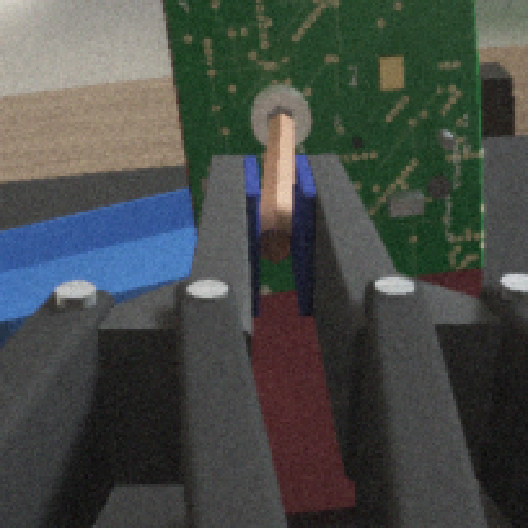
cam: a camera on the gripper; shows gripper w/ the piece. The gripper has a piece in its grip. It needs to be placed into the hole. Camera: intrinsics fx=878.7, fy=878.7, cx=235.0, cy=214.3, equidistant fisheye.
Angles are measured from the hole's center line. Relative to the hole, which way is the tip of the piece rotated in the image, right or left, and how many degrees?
Right, 4 degrees
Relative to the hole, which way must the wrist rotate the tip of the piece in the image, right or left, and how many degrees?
Left, 4 degrees
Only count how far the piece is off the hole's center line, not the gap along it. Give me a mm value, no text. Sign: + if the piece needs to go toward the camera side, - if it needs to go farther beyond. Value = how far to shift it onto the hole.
-3
